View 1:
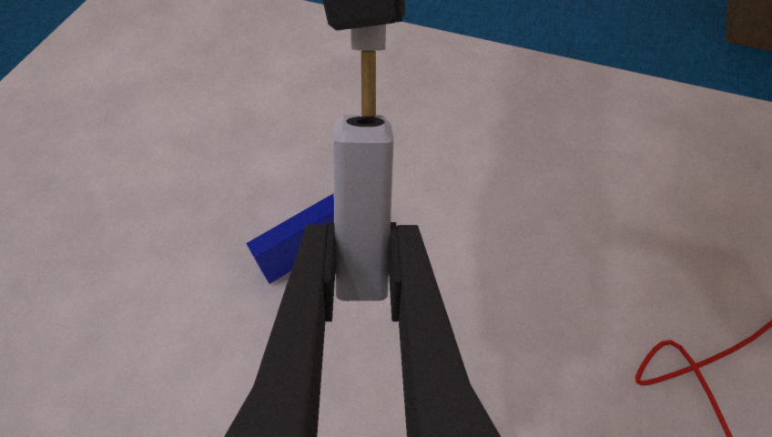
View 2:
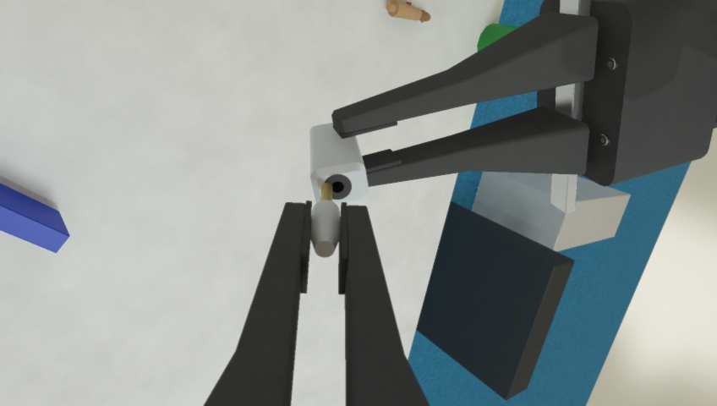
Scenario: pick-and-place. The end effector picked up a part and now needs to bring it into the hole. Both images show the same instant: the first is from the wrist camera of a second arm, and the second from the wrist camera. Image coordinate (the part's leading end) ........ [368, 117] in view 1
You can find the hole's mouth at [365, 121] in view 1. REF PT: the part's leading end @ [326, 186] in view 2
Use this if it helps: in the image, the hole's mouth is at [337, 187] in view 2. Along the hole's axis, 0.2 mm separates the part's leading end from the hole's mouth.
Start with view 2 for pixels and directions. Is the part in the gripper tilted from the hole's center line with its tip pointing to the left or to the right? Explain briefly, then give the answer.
Tip at [326, 186]
30 mm back along its center line: [325, 231]
If it were straight, that would be at [330, 229]
The difference has a component of 5.9 px to the left
At about 3.24 px/mm, that's 5.9 / 3.24 = 1.8 mm
Its rear end leans asin(1.8 / 30) = 3° that way, so its tip points to the right
Answer: right
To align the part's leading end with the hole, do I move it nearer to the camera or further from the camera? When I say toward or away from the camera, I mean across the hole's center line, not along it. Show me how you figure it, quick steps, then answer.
View 2: tip at [326, 186], hole at [337, 187]
View 1: tip at [368, 117], hole at [365, 121]
Let g be the gap along the axis, d the offset away from view 2's camera, and s the offset to the right in view 2
s ≈ -3.9 mm
In view 2 it looks -0.6 mm out along the axis: 0.44 g + 0.9 d + 0.02 s = -0.6
In view 1 it looks 1.3 mm out along the axis: 0.96 g + 0.02 d - 0.27 s = 1.3
Solving: g = 0.3 mm, d = -0.7 mm
Answer: further
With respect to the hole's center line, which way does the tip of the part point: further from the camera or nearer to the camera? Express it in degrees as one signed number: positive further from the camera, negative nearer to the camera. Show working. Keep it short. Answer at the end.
Tip at [326, 186]
30 mm back along its center line: [325, 231]
If it were straight, that would be at [330, 229]
The difference has a component of 2.0 px further from the camera
At about 2.77 px/mm, that's 2.0 / 2.77 = 0.7 mm
Its rear end leans asin(0.7 / 30) = 1° that way, so its tip points nearer to the camera
Answer: -1
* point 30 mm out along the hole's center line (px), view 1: [366, 2]
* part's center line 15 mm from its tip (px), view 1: [368, 61]
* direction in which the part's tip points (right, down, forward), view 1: [-0.01, 0.92, 0.39]
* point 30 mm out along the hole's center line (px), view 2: [343, 229]
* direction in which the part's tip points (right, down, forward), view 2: [-0.04, -0.49, 0.87]
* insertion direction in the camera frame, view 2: [-0.10, -0.47, 0.88]
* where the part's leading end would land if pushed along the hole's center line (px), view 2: [326, 186]
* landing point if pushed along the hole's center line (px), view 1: [368, 117]
